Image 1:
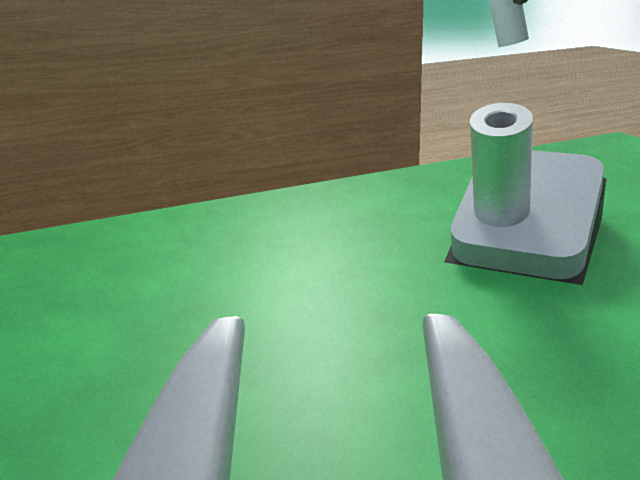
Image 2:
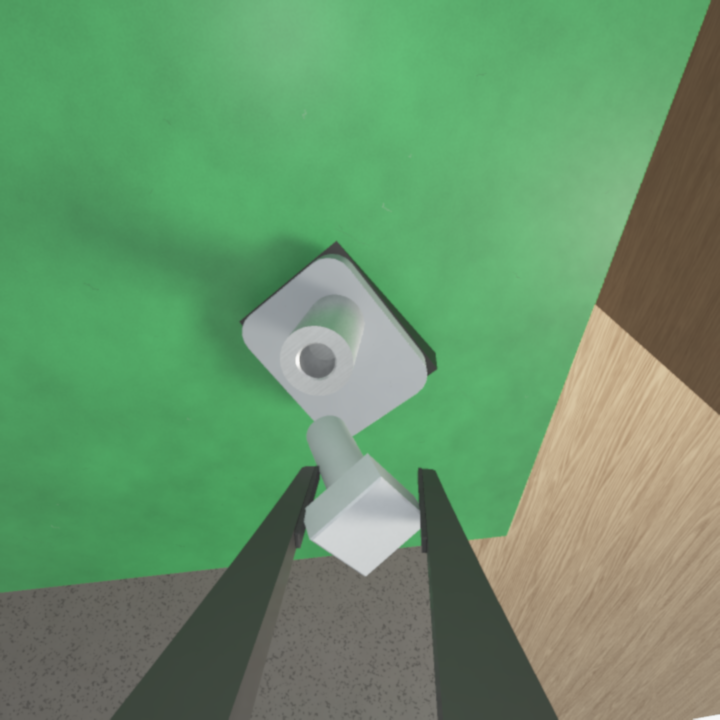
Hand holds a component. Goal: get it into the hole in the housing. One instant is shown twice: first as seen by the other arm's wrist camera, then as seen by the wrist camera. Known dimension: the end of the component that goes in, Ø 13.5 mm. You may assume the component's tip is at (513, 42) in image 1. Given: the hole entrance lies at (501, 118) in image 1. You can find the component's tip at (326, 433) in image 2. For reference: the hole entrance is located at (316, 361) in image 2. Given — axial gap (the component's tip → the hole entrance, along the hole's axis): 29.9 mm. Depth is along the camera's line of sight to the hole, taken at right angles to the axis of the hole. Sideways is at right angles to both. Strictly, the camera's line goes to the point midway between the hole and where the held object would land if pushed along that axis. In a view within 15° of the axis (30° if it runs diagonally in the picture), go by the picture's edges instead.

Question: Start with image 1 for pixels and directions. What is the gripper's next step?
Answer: Tilt the component's tail end 11° to the right and 21° toward the viewer, pivoting on its tip. Shift the component 5.5 mm to the left and 14.8 mm toward the viewer. Then push it straight in.
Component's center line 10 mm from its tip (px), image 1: (509, 20)
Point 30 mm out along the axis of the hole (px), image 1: (500, 59)
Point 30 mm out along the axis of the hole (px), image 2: (300, 394)
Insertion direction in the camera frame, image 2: [0.07, -0.35, 0.93]
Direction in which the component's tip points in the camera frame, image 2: [-0.33, -0.40, 0.86]
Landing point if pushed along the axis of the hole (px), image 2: (338, 395)
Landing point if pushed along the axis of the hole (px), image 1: (513, 101)
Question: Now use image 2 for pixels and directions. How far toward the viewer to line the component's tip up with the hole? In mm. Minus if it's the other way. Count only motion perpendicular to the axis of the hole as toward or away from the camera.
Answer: 9.7
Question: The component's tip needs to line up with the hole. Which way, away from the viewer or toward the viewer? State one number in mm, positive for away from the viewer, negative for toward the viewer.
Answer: -9.7
